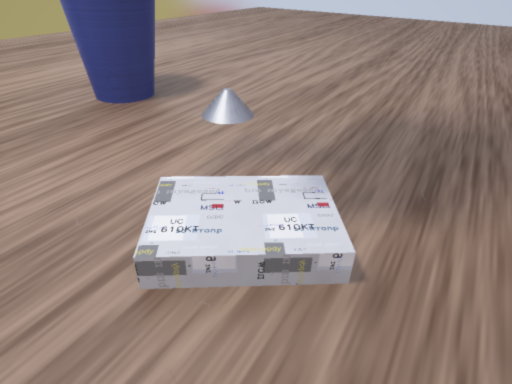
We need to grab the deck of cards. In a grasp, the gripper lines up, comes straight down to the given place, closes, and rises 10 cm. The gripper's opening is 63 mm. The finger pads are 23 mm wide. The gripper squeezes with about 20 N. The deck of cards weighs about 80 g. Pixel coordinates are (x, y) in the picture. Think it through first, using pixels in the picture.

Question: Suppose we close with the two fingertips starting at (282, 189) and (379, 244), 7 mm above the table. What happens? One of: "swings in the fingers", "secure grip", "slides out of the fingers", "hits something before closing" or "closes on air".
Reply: Way in: a finger hits the deck of cards at (263, 176).
Answer: hits something before closing
